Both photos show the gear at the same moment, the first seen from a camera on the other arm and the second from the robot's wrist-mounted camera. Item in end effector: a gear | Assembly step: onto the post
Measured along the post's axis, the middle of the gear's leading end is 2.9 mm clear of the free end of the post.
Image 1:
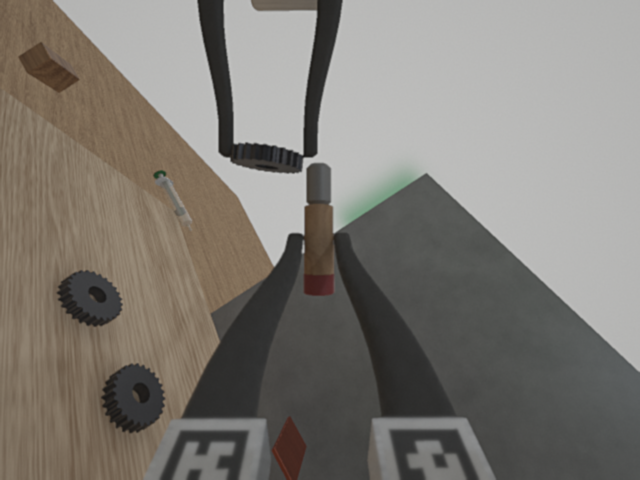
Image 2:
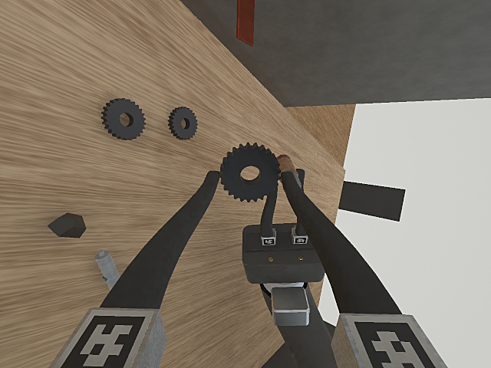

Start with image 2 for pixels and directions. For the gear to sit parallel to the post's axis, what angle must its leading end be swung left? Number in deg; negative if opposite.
-6.0
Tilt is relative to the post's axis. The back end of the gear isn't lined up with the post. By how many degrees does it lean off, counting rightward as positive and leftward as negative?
+6.0°
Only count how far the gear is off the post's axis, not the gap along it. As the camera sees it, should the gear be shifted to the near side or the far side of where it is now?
the far side
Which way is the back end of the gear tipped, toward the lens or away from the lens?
Away from the lens
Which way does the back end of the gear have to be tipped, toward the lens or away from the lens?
Toward the lens
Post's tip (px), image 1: x=318, y=164
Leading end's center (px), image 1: x=266, y=167
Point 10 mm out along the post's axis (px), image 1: x=318, y=144
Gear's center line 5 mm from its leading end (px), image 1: x=267, y=157
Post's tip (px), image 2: x=292, y=187
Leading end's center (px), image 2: x=249, y=171
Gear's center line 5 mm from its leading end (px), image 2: x=250, y=174
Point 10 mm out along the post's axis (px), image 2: x=294, y=193
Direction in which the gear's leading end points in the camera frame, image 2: [-0.07, -0.44, 0.90]
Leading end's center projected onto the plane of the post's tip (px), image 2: x=249, y=169
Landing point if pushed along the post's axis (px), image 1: x=266, y=172
